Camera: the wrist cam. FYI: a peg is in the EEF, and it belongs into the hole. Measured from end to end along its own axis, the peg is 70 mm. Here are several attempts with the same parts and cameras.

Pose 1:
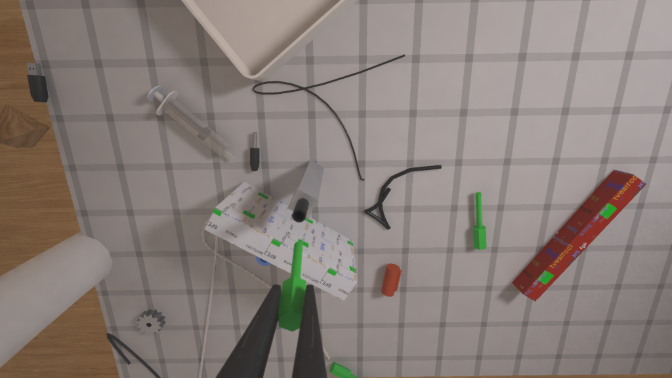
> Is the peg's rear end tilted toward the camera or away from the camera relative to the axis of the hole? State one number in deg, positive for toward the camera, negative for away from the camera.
-5
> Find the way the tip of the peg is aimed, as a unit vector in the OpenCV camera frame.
[-0.06, -0.38, 0.92]
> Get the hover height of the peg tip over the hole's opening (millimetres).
2.0 mm

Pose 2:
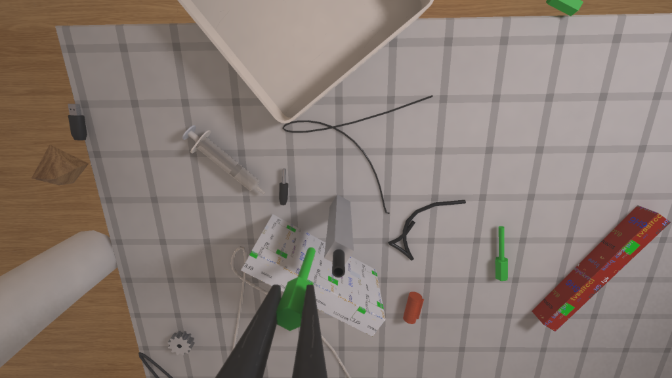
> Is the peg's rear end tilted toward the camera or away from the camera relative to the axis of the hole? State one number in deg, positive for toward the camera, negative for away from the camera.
0
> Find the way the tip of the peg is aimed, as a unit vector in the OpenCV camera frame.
[0.08, -0.30, 0.95]
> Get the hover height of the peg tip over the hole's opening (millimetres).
0.6 mm

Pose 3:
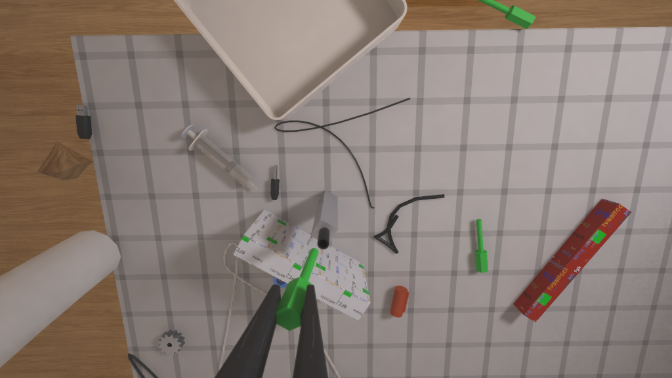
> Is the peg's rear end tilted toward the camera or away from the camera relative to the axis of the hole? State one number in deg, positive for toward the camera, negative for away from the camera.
-5
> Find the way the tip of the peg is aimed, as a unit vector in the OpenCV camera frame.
[0.12, -0.29, 0.95]
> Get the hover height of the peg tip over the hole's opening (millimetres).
26.0 mm

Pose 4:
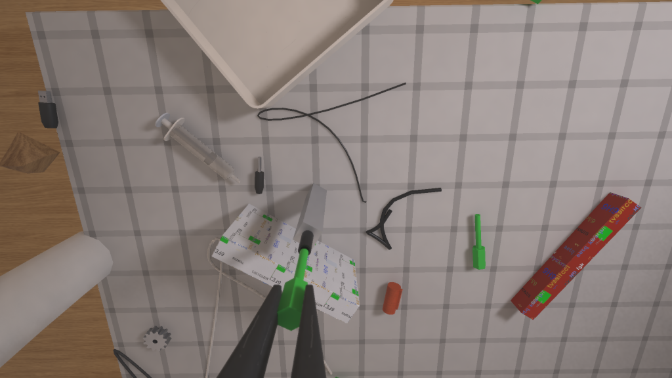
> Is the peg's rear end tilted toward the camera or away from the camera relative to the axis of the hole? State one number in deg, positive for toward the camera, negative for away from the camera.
0
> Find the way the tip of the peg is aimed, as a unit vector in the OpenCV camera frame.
[0.00, -0.28, 0.96]
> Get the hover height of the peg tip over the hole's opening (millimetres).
2.9 mm
